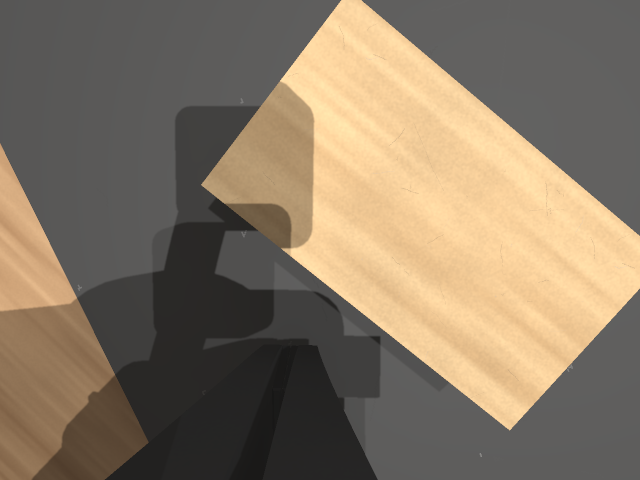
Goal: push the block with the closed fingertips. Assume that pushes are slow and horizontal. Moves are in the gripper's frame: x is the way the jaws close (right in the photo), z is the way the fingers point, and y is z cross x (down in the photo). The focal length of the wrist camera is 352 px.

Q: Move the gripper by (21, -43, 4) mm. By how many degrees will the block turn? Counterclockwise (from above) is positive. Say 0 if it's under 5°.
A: -19

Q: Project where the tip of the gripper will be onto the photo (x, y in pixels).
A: (362, 224)

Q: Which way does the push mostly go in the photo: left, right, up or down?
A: up

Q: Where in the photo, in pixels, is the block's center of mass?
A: (416, 219)

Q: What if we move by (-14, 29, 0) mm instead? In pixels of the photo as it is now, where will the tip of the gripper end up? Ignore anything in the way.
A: (248, 446)
